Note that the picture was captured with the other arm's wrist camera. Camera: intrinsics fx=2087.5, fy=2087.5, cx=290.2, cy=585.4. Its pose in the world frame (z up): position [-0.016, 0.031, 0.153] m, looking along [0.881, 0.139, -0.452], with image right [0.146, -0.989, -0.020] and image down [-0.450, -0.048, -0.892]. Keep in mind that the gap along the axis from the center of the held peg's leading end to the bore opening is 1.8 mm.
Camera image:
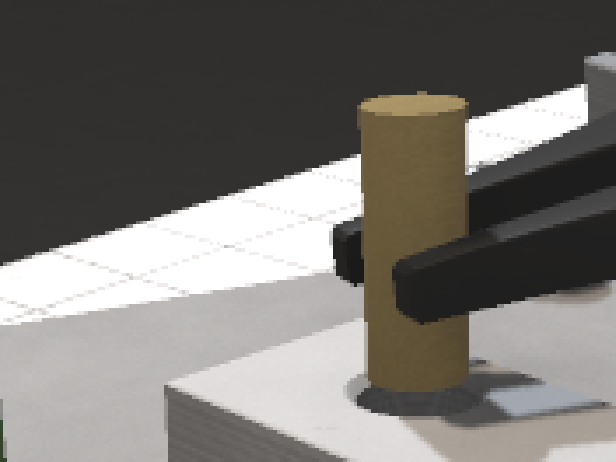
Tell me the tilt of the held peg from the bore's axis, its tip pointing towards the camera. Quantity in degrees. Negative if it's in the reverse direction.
3
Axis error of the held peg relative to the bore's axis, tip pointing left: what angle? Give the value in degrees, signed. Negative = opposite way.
-1
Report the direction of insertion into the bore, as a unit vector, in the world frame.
[0.00, 0.00, -1.00]
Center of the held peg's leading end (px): (417, 375)
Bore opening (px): (417, 390)
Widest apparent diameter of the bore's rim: 123 px
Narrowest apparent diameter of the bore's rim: 45 px
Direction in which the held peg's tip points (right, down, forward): [0.04, 0.91, 0.41]
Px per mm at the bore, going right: 6.2
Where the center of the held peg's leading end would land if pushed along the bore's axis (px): (417, 386)
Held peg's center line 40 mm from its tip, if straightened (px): (419, 132)
